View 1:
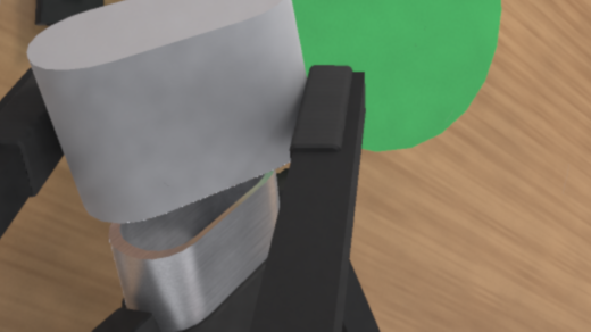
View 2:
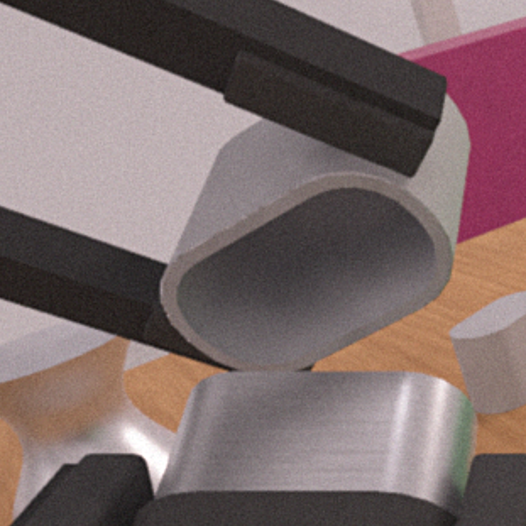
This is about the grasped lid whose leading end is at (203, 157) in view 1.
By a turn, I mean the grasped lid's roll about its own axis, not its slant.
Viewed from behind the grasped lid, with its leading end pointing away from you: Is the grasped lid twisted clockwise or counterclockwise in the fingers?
Counterclockwise
